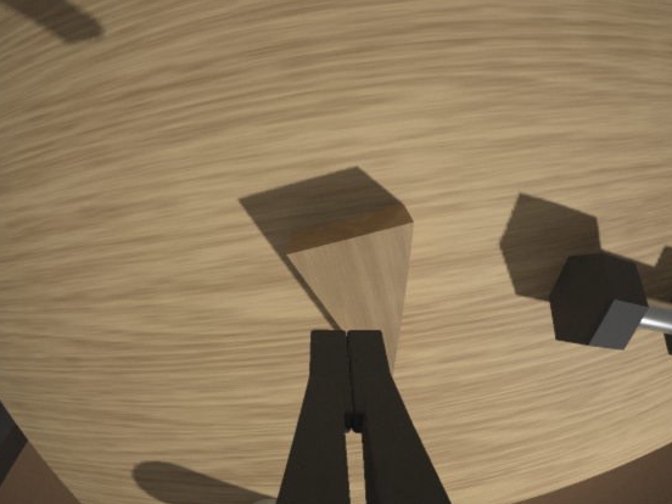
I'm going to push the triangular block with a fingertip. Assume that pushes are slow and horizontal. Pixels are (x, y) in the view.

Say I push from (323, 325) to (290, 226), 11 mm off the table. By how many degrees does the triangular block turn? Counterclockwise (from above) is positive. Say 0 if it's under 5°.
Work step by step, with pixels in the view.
In the view, it goes mostly up.
The center of mass is at (363, 286).
The push's line passes left of the center of mass.
Pushing up, left of the center of mass, turns it clockwise.
Answer: -12
